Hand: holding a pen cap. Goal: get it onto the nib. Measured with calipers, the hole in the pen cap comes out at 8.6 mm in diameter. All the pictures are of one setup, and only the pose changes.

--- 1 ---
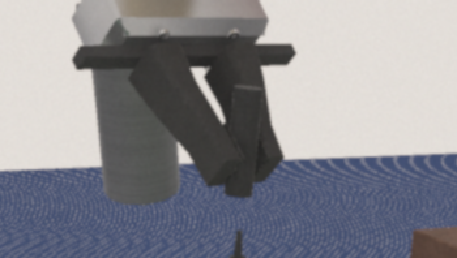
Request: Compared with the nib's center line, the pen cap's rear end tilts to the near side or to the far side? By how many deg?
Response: 2 deg to the far side
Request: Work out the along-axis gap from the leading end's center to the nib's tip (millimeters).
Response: 14

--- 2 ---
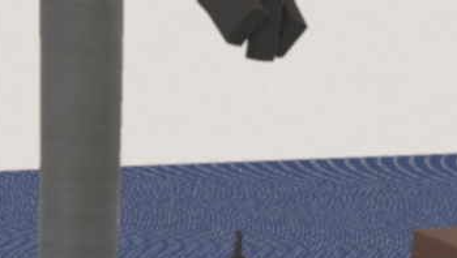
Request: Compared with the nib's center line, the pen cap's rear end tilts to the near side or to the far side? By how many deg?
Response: 1 deg to the far side
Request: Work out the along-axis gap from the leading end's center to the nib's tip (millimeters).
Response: 66

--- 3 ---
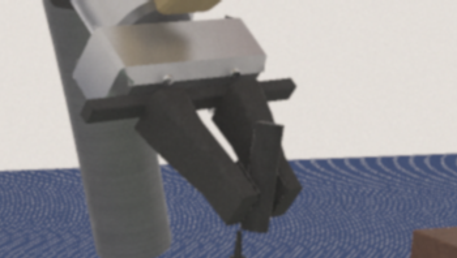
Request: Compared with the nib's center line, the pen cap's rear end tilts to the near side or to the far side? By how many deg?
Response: 6 deg to the far side
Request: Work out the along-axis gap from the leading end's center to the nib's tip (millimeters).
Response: 2
